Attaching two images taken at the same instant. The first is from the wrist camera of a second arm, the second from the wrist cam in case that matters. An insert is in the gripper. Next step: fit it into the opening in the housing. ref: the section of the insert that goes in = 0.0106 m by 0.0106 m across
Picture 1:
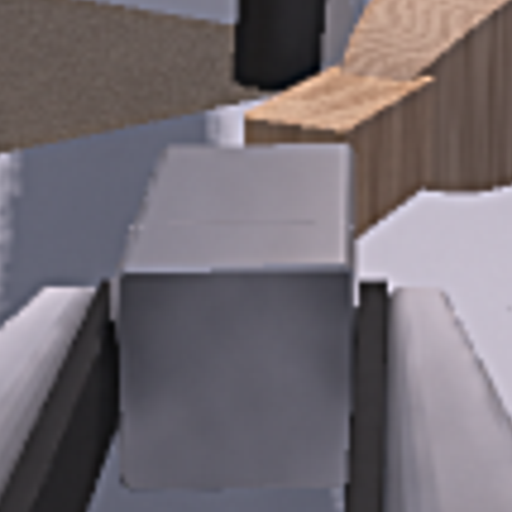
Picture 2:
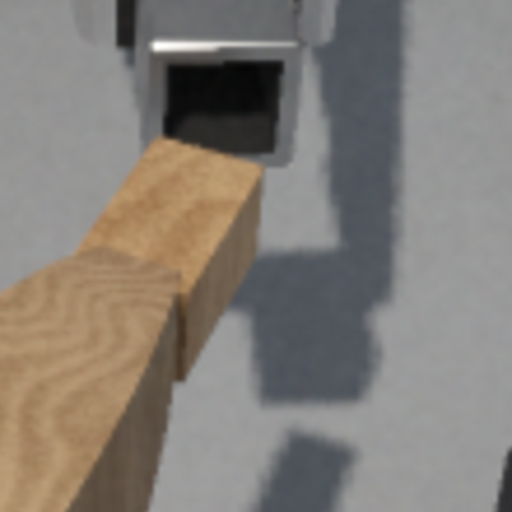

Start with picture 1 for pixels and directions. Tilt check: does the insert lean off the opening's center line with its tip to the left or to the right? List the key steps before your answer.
Tip at (294, 179)
50 mm back along its center line: (497, 52)
If it were straight, that would be at (310, 33)
The difference has a component of 184.9 px to the right
At about 8.37 px/mm, that's 184.9 / 8.37 = 22.1 mm
Its rear end leans asin(22.1 / 50) = 26° that way, so its tip points to the left
Answer: left
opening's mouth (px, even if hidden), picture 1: (258, 236)
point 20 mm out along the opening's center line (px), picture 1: (271, 153)
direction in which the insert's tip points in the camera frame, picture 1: [-0.41, 0.14, -0.90]
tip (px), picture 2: (208, 193)
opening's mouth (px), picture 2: (221, 109)
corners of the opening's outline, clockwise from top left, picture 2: (165, 62), (284, 60), (275, 154), (162, 155)
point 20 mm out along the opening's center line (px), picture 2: (241, 239)
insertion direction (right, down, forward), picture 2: [0.00, -0.62, 0.78]
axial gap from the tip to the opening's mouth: 13.2 mm
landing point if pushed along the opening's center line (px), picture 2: (198, 110)
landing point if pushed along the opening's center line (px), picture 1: (288, 237)
